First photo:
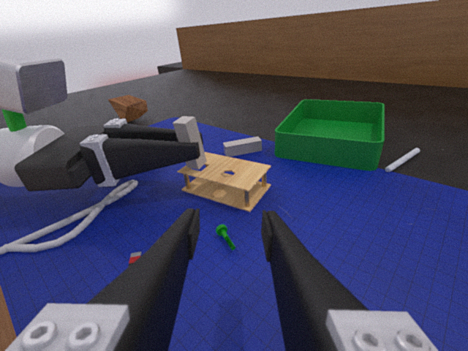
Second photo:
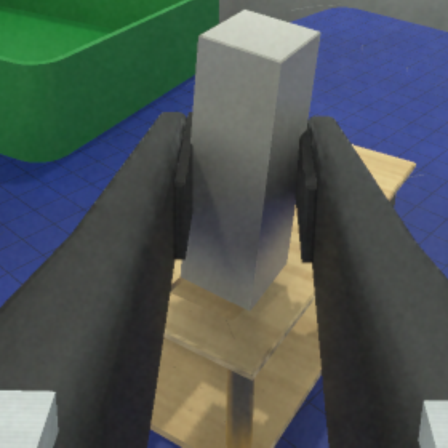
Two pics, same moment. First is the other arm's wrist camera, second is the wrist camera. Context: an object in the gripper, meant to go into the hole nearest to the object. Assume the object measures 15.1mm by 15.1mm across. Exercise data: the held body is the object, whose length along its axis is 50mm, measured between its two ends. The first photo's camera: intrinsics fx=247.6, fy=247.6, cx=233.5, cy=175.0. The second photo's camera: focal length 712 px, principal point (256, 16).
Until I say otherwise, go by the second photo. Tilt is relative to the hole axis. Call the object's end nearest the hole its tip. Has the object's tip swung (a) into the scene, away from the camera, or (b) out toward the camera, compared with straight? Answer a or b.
a

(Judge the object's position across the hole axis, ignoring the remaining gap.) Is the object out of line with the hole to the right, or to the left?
right

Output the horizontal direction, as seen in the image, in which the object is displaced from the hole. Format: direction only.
right

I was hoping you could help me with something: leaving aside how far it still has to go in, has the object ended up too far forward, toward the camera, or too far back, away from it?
forward

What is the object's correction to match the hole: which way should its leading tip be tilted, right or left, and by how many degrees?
Right, 4 degrees

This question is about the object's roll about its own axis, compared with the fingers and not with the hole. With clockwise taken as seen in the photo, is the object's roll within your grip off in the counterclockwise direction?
No

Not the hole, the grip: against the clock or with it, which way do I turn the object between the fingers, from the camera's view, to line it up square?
against

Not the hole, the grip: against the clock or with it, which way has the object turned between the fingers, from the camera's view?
with
